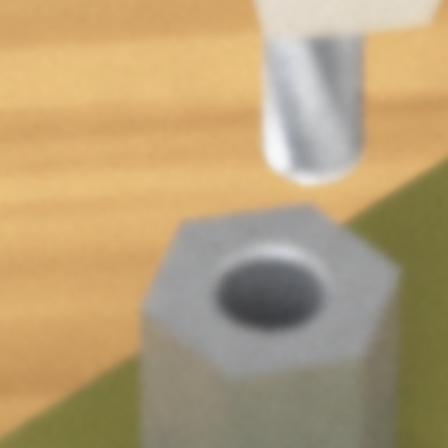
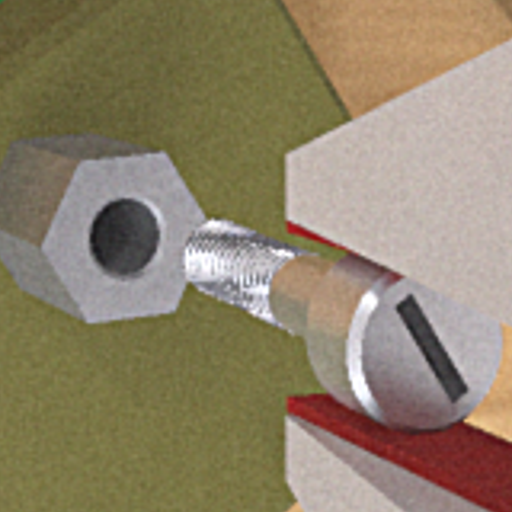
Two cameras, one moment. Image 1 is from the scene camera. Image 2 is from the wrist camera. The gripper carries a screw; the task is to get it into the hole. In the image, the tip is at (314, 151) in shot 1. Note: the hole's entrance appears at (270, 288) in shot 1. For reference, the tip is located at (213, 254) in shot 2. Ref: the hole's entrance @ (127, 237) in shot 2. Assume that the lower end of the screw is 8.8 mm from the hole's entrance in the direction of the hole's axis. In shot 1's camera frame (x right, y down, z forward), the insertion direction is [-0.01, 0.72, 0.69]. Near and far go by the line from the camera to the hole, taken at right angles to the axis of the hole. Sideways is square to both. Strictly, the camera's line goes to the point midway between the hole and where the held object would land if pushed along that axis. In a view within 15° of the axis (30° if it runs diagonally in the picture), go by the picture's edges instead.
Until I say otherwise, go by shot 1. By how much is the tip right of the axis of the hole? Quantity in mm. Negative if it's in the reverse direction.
2.0

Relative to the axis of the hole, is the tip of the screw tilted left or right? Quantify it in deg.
right, 1 degree

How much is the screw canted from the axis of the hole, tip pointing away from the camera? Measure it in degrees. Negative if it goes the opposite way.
2

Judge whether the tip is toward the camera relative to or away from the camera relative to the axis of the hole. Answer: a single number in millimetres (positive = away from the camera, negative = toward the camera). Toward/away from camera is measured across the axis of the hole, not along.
0.5

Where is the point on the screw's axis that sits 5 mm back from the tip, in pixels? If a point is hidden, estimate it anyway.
(314, 76)

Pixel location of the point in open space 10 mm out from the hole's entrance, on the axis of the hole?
(272, 138)

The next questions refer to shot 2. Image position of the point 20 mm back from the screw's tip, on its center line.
(379, 326)

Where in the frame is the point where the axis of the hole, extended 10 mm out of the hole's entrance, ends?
(193, 262)

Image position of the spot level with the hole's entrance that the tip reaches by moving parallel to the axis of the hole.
(154, 233)

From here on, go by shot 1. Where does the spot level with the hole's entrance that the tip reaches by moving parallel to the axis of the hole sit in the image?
(312, 281)
